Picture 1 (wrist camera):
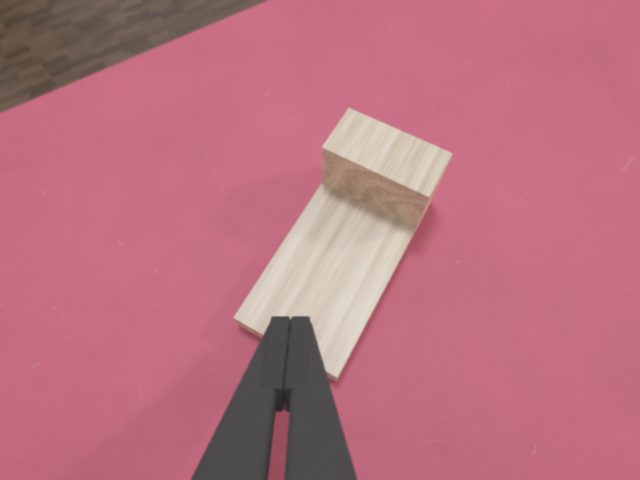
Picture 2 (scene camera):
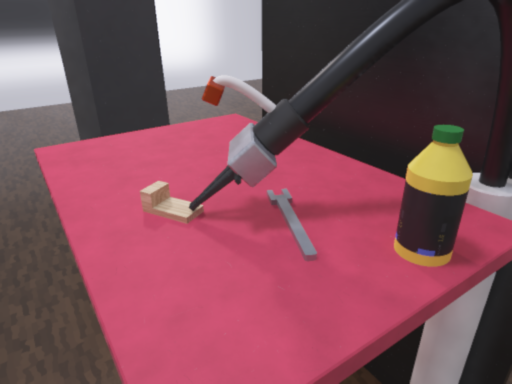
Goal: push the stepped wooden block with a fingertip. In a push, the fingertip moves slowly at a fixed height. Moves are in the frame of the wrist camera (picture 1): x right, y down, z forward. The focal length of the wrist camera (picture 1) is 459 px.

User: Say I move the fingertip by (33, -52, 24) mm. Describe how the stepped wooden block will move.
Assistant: It slides along with almost no turn.
